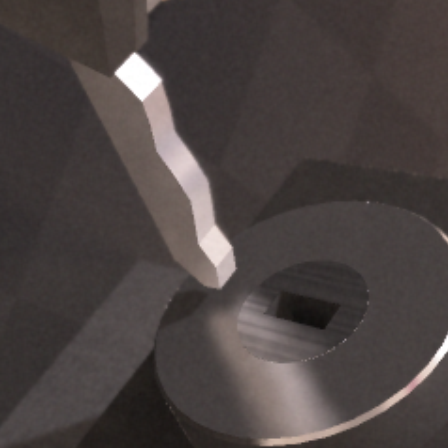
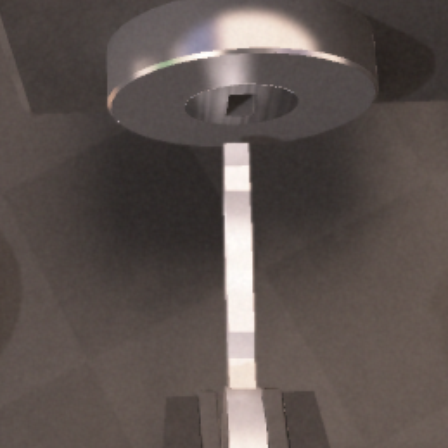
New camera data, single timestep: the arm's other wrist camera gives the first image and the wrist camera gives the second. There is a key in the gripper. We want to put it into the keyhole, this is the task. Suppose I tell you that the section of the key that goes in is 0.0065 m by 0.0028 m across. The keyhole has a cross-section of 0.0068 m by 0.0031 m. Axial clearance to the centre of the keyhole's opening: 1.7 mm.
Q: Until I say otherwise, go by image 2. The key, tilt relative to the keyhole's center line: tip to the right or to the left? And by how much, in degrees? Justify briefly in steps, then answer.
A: Tip at x=235, y=145
30 mm back along its center line: x=242, y=406
If it were straight, that would be at x=251, y=406
The difference has a component of 9.2 px to the left
At about 9.26 px/mm, that's 9.2 / 9.26 = 1.0 mm
Its tail end leans asin(1.0 / 30) = 2° that way, so its tip points to the right
Answer: right, 2°

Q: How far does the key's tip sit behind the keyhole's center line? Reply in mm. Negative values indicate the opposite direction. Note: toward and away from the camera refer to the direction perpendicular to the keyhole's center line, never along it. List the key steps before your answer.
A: Image 2: tip at x=235, y=145, keyhole at x=241, y=105
Image 1: tip at x=220, y=277, keyhole at x=302, y=310
Let g be the gap along the axis, d the offset away from image 2's camera, and s the offset to the right in image 2
s ≈ -0.9 mm
In image 2 it looks 4.8 mm out along the axis: 0.94 g + 0.35 d = 4.8
In image 1 it looks -5.7 mm across the axis (right is positive): -0.71 d - 0.71 s = -5.7
Solving: g = 1.8 mm, d = 8.9 mm
Answer: +8.9

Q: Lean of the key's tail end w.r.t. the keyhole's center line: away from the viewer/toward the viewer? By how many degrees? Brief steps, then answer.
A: If it were straight, the key would be seen about 71° from end-on
It's seen about 73° from end-on
Its tail end leans 73 - 71 = 2° away from the viewer, so its tip points toward the viewer
Answer: away, 2°
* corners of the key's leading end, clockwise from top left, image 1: x=220, y=266, x=236, y=269, x=220, y=289, x=204, y=286
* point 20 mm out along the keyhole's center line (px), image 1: x=224, y=142
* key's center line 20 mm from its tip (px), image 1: x=135, y=109
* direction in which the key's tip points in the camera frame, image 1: [0.38, 0.74, 0.56]
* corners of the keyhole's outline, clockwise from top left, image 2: x=228, y=94, x=257, y=93, x=252, y=115, x=225, y=116
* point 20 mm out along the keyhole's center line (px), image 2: x=252, y=283
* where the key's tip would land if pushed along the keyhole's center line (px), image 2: x=235, y=132
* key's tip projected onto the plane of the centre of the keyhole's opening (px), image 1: x=226, y=289

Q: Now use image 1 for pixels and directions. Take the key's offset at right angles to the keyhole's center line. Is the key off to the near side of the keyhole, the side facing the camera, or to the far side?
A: far

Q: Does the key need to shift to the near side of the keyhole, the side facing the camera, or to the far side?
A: near
